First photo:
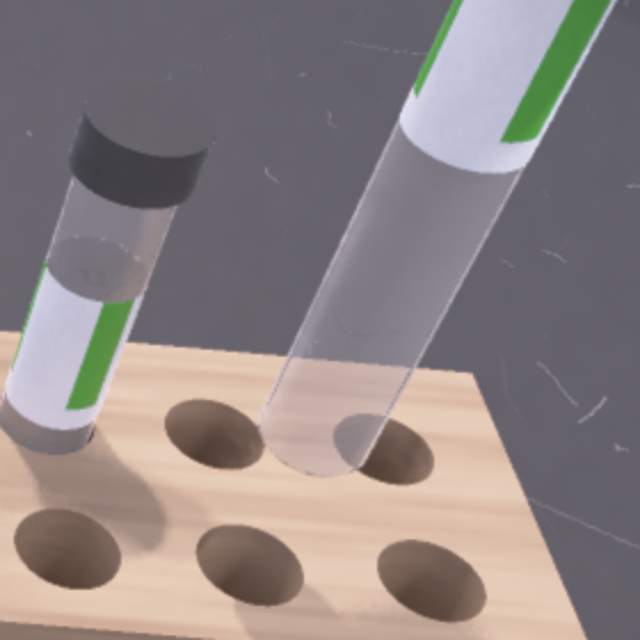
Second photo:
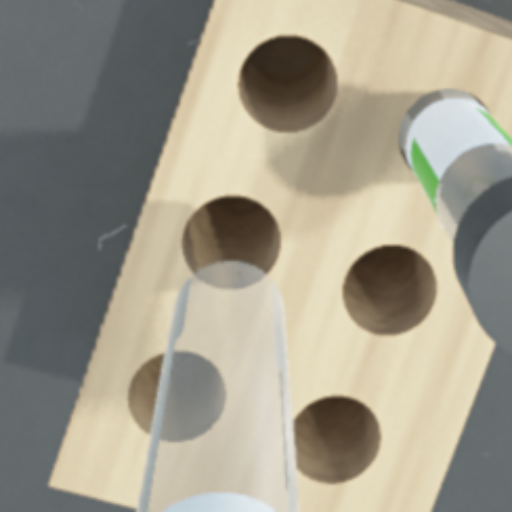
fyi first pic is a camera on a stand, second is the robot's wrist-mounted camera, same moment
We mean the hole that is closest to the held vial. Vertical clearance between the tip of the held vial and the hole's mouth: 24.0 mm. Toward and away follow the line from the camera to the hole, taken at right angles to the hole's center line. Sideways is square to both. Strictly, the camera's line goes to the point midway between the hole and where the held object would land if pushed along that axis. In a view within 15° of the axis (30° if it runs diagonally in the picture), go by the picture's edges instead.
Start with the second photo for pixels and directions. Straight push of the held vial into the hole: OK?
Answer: Yes. It's lined up and straight, so push it straight in.
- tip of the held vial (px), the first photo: (309, 442)
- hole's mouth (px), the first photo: (249, 564)
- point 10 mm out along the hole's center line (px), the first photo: (274, 515)
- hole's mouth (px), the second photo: (231, 242)
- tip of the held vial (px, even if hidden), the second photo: (228, 311)
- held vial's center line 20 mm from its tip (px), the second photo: (224, 393)
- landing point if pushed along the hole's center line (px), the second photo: (232, 241)
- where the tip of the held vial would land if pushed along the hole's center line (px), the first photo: (247, 563)
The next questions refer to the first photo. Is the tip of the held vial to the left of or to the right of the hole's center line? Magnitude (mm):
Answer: left, 0.3 mm
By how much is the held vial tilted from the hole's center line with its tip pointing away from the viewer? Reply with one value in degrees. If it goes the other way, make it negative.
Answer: 0
